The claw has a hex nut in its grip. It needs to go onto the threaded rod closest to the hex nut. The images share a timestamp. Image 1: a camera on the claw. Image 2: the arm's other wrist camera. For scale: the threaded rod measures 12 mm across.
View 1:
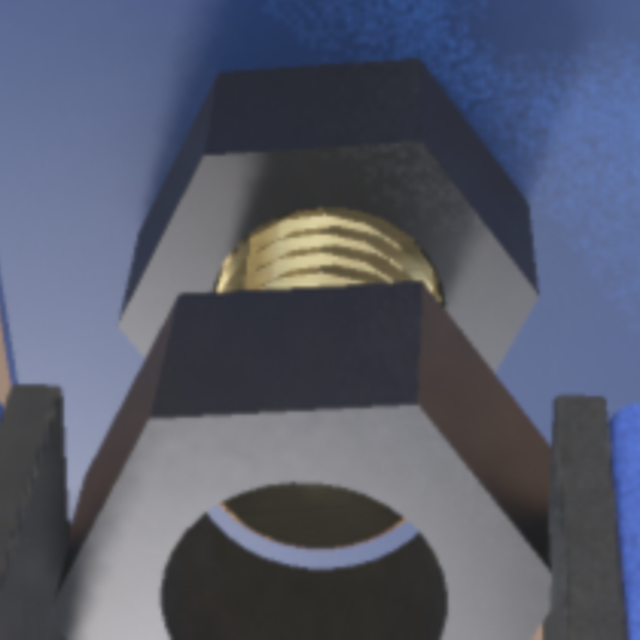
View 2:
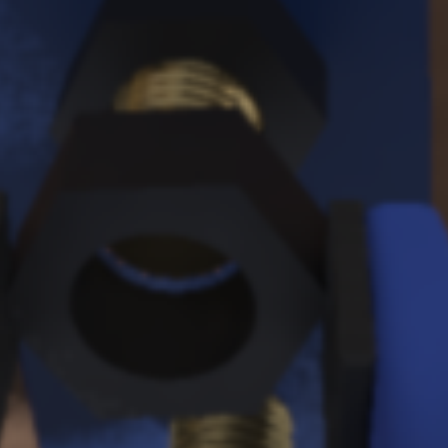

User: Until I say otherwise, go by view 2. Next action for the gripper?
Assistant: It's lined up and straight, so push it straight on.
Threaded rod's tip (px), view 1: [320, 453]
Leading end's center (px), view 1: [319, 460]
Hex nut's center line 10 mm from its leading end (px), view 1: [304, 599]
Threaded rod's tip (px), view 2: [171, 218]
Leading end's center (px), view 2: [171, 222]
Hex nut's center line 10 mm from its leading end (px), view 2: [162, 307]
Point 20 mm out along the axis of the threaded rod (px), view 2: [143, 403]
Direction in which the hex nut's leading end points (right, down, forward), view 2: [-0.01, -0.36, 0.93]
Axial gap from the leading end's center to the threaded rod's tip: 0 mm
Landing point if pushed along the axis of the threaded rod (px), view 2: [172, 218]
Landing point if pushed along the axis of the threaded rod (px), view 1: [319, 454]
